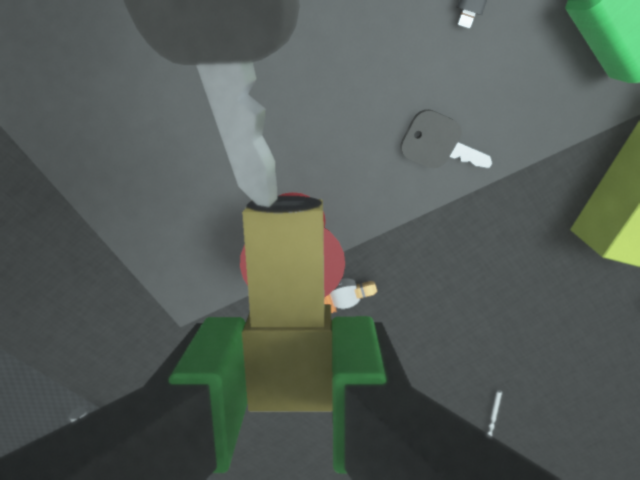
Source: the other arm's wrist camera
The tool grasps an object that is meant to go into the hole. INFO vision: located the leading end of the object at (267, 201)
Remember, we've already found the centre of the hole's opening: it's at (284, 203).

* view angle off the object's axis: 60°

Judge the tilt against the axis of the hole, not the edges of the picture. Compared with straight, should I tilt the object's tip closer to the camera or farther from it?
Closer to the camera.

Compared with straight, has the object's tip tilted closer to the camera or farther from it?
Farther from the camera.
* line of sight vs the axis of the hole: 77°

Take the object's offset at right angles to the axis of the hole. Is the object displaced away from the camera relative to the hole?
No

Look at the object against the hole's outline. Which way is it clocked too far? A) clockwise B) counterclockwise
A

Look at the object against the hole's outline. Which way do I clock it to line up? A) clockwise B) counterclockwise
B
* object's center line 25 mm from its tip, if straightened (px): (257, 32)

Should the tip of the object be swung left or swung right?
It should be swung left.

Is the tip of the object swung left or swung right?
It's swung right.
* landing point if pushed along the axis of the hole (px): (268, 218)
